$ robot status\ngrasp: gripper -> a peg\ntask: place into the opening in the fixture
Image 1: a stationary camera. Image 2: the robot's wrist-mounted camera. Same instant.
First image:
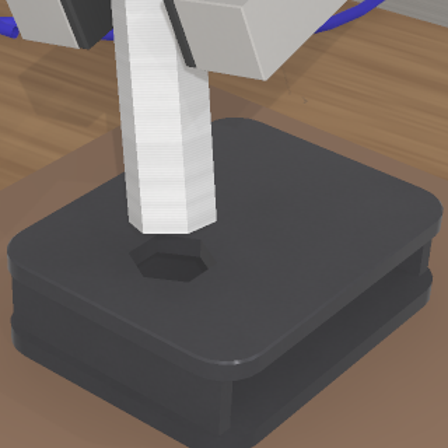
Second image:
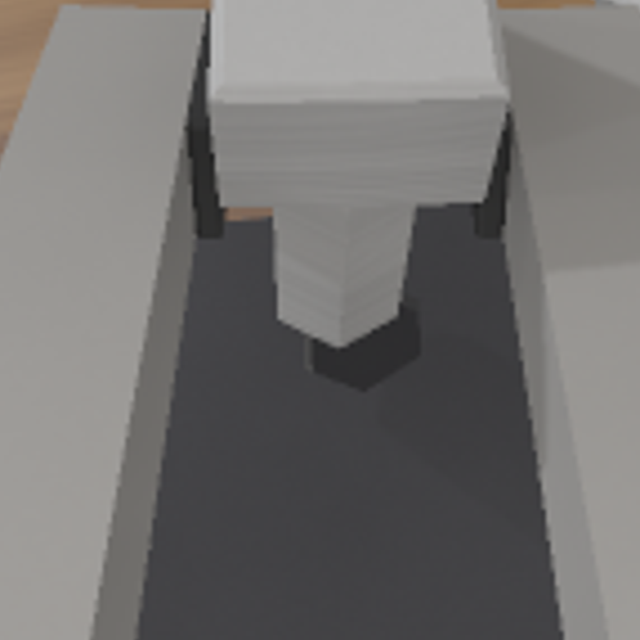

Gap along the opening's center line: 9 mm
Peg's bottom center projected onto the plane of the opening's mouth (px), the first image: (171, 264)

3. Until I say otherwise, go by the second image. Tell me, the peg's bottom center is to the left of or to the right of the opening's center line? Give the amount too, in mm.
0 mm

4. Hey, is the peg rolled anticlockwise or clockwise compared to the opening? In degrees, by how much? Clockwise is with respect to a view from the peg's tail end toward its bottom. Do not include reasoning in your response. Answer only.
0.1° clockwise
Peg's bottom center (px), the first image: (172, 221)
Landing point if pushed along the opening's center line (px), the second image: (352, 323)
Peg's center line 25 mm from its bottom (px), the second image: (342, 187)
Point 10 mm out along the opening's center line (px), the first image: (174, 208)
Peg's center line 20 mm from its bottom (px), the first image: (164, 104)
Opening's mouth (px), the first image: (172, 257)
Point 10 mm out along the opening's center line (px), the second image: (343, 293)

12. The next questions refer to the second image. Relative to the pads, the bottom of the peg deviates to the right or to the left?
Left

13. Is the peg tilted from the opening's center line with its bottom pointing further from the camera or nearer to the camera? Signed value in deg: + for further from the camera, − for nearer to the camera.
11.9

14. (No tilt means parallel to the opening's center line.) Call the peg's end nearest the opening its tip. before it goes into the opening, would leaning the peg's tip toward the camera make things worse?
no
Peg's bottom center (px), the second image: (336, 287)
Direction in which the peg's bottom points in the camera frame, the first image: [0.06, 0.92, 0.38]
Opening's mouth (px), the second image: (361, 334)

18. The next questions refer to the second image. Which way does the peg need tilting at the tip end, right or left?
Right

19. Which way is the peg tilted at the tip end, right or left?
Left

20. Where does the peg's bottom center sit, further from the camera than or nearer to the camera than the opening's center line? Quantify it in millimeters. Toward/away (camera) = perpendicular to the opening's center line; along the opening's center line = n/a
2 mm further

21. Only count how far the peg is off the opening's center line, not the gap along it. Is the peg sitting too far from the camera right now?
Yes
